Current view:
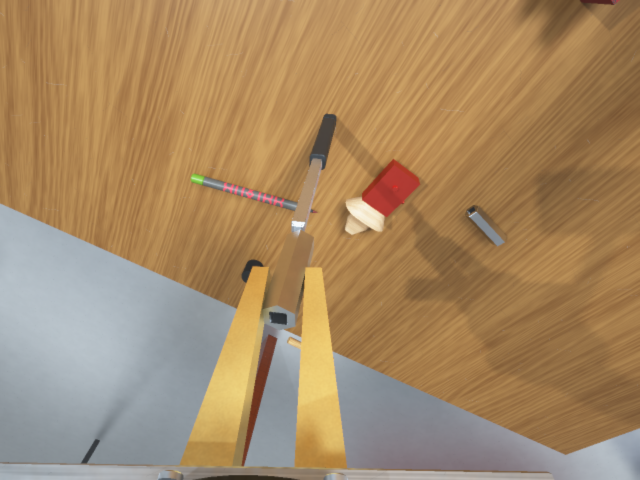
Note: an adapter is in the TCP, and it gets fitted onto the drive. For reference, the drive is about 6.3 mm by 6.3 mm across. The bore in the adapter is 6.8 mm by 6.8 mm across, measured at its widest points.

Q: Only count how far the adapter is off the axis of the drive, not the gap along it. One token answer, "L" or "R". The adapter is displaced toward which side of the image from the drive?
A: R
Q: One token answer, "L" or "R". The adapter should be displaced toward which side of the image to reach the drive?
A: L
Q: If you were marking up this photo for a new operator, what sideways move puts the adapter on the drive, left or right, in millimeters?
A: Left, 3.1 mm
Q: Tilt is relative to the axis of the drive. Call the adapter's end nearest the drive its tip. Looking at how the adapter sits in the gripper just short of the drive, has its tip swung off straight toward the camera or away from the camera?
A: Its tip has swung 3° toward the camera.
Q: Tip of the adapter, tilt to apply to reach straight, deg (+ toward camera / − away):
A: -3°
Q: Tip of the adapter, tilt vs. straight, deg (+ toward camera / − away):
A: 3°
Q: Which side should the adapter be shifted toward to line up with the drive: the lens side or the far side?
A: the lens side
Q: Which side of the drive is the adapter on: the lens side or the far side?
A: the far side
